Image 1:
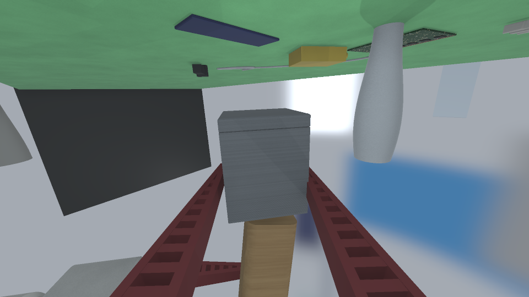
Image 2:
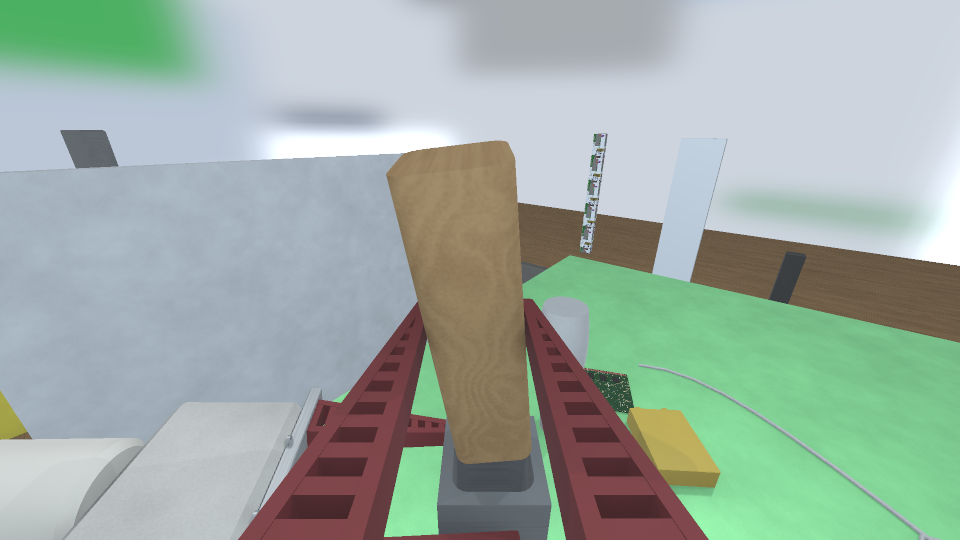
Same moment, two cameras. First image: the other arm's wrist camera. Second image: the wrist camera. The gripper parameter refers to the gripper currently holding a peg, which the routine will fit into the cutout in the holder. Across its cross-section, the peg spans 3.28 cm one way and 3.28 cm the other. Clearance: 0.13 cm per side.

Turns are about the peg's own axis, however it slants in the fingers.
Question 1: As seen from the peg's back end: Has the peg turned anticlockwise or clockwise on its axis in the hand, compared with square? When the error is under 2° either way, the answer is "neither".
neither

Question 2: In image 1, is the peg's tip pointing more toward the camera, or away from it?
toward

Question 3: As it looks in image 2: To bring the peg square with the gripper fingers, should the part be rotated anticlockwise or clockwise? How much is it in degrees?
1° clockwise
